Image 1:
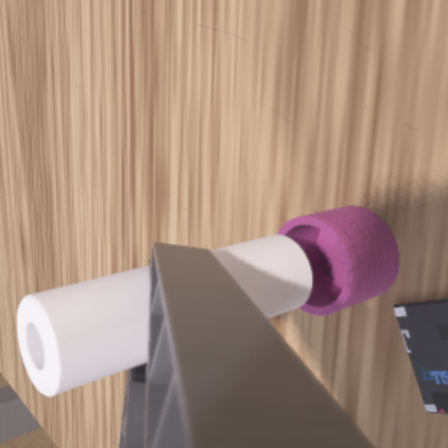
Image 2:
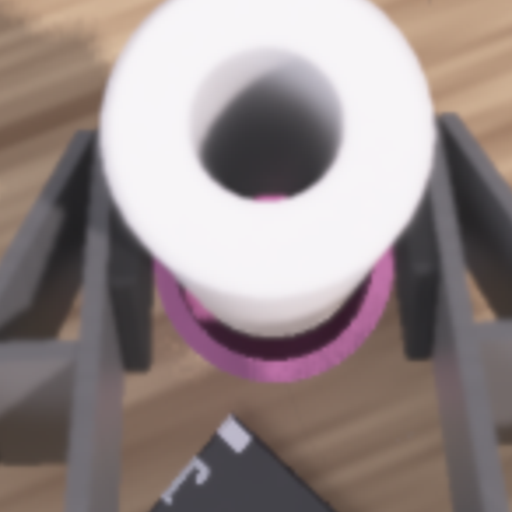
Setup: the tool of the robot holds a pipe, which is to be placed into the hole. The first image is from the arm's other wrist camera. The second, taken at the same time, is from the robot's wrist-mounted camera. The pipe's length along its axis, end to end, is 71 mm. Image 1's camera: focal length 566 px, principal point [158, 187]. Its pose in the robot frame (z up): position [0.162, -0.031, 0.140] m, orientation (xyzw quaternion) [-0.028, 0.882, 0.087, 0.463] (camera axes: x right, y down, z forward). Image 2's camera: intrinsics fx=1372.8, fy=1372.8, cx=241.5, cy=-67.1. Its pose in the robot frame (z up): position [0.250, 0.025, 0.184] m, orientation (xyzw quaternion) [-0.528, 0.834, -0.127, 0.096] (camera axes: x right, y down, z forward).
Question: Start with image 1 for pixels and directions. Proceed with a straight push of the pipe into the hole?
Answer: Yes. It's lined up and straight, so slide it straight in.
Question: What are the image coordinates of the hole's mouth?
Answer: [309, 265]
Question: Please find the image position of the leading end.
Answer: [282, 271]
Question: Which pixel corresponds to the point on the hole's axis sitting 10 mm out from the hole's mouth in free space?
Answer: [284, 273]
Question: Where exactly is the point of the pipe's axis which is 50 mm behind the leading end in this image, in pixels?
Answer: [123, 319]
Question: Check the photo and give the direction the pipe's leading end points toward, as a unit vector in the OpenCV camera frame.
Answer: [0.82, -0.13, 0.56]
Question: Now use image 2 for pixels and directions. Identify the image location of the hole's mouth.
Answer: [273, 256]
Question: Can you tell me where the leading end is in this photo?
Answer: [272, 240]
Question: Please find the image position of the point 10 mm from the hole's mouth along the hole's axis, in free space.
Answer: [273, 248]
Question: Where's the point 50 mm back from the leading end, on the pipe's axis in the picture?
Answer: [268, 173]
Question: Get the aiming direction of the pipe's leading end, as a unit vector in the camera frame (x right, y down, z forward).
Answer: [0.03, 0.31, 0.95]
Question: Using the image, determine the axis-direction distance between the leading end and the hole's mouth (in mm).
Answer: 10.0 mm
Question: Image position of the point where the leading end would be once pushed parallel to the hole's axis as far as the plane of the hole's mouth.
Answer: [272, 249]
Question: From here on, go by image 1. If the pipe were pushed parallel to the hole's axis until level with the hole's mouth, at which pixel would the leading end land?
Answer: [307, 264]
